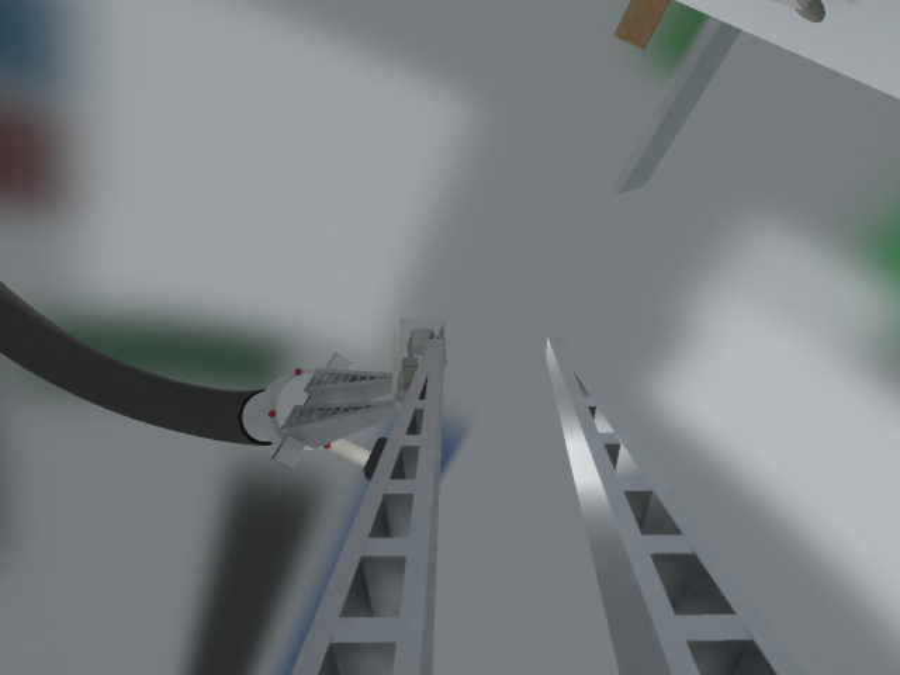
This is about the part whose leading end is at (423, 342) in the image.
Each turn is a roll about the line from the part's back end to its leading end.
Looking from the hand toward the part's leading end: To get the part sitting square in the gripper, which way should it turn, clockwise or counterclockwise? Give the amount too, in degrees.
27° counterclockwise
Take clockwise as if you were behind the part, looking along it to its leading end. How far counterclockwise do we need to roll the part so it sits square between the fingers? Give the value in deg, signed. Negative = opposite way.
27
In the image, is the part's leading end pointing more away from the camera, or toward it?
toward
